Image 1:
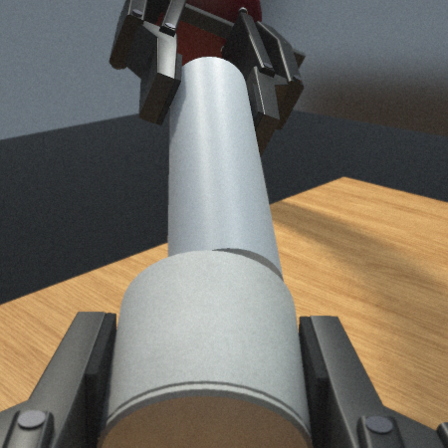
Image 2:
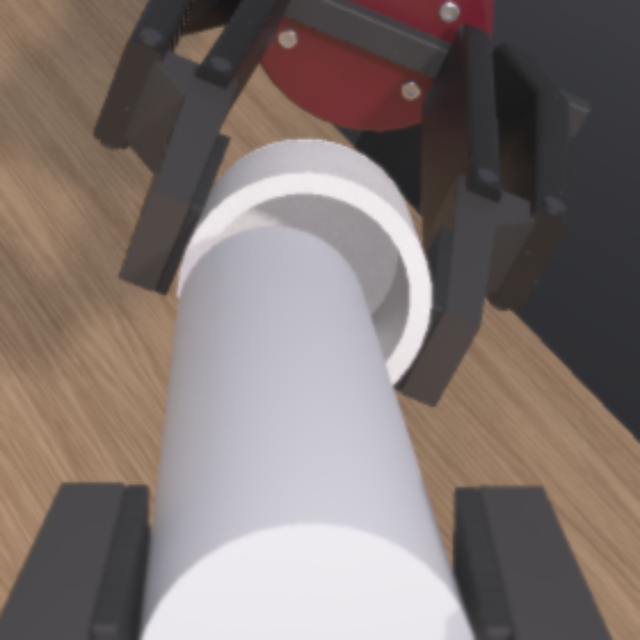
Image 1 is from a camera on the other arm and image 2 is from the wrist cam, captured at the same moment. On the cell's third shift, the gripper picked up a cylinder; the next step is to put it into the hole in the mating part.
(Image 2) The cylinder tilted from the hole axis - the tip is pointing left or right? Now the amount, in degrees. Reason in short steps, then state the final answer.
Tip at [271, 318]
50 mm back along its center line: [282, 428]
If it were straight, that would be at [263, 419]
The difference has a component of 18.9 px right
At about 7.5 px/mm, that's 18.9 / 7.5 = 2.5 mm
Its back end leans asin(2.5 / 50) = 3° that way, so its tip points left
Answer: left, 3°
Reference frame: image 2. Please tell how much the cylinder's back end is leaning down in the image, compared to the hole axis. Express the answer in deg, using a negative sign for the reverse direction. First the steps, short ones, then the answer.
Tip at [271, 318]
50 mm back along its center line: [282, 428]
If it were straight, that would be at [263, 419]
The difference has a component of 8.3 px down in the image
At about 7.22 px/mm, that's 8.3 / 7.22 = 1.1 mm
Its back end leans asin(1.1 / 50) = 1° that way, so its tip points up in the image
Answer: 1
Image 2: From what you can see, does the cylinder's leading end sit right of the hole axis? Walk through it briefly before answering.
Tip at [271, 318], hole at [304, 297]
Gap along the axis ≈ 11.1 mm
Pushed straight in, it lands at [272, 301]
Its miss has a component of 31.2 px left
Scale that way ≈ 5.78 px/mm
Offset = 31.2 / 5.78 = 5.4 mm
Answer: no
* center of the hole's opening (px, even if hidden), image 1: [208, 316]
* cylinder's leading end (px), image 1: [226, 292]
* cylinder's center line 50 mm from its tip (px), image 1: [216, 183]
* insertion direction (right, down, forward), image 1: [0.00, 0.54, -0.84]
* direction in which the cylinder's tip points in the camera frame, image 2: [-0.05, -0.16, 0.99]
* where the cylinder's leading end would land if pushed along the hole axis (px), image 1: [226, 324]
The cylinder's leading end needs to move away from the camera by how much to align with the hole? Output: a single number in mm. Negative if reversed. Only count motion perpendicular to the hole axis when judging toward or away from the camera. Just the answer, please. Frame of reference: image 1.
-2.8
